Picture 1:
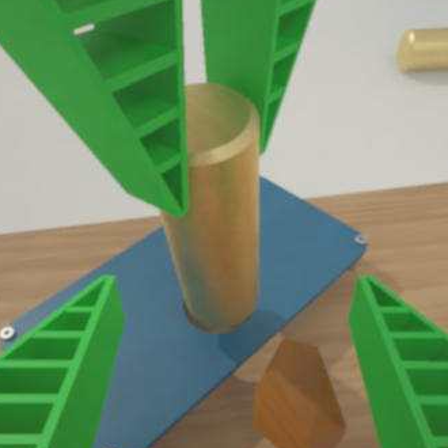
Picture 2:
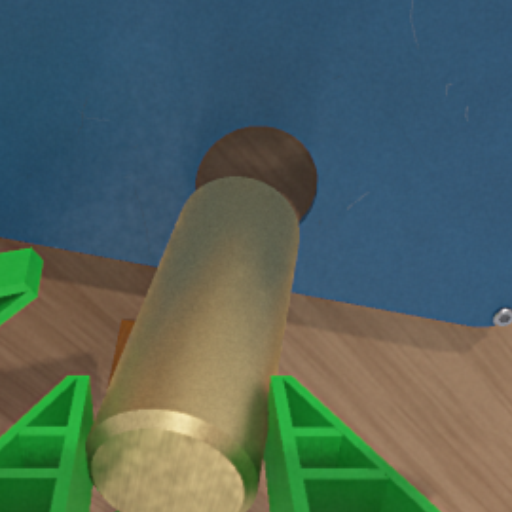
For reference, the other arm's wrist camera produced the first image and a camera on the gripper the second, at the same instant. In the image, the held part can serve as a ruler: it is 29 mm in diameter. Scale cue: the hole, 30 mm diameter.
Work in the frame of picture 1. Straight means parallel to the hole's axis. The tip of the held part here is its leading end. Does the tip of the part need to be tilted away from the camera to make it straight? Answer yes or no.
no
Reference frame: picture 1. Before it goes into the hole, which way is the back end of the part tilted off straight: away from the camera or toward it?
The back end is tilted 7° toward the camera.
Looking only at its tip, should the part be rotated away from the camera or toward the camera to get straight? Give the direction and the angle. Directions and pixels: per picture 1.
Toward the camera, 7°
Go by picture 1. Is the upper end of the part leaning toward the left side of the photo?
Yes
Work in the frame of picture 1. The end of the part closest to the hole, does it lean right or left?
It leans right.
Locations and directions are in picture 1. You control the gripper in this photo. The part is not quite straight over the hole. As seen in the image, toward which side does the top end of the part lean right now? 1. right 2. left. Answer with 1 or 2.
2
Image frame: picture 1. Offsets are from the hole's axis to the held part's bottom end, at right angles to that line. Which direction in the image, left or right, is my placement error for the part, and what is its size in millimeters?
Right, 2 mm
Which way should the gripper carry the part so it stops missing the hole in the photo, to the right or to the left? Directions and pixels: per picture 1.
It should carry it to the left.
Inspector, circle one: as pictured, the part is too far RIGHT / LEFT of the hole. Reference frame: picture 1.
Right
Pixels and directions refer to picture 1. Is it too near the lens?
Yes
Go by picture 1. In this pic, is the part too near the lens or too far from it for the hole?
Too near
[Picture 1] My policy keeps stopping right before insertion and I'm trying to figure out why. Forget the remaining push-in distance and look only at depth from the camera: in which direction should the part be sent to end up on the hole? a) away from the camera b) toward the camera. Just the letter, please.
a
